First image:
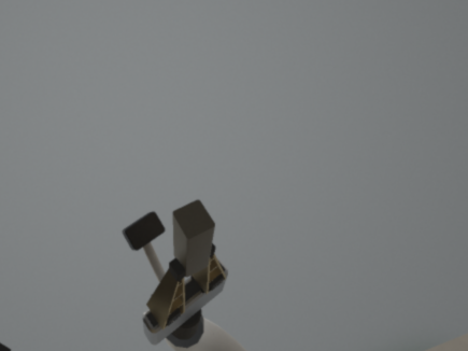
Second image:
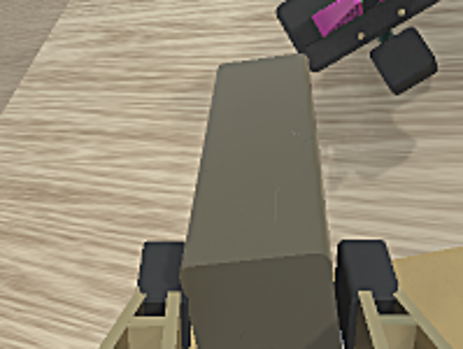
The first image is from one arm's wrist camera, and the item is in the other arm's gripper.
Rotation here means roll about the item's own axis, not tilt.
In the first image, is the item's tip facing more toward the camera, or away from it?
Toward
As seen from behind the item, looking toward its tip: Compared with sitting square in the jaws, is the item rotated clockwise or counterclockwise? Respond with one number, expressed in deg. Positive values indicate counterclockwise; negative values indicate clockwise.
10
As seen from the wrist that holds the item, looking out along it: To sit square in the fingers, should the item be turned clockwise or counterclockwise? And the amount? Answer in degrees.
10 deg clockwise
